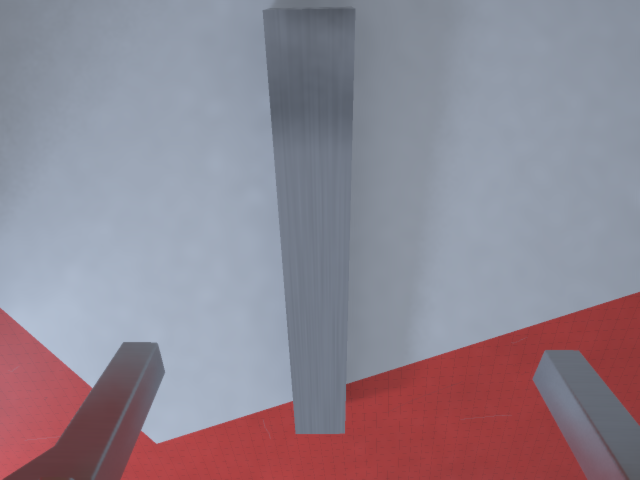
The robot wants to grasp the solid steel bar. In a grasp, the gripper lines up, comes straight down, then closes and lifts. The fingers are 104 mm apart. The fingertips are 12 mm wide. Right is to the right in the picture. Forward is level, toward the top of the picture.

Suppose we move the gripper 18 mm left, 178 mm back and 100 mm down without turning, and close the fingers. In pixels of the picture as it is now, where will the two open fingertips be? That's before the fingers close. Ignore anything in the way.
(234, 427) and (380, 429)

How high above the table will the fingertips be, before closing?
12 mm

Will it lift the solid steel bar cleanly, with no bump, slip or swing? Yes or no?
No

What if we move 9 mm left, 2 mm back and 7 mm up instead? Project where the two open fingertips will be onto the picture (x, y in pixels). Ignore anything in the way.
(120, 384) and (515, 392)

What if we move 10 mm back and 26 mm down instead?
(193, 320) and (496, 326)
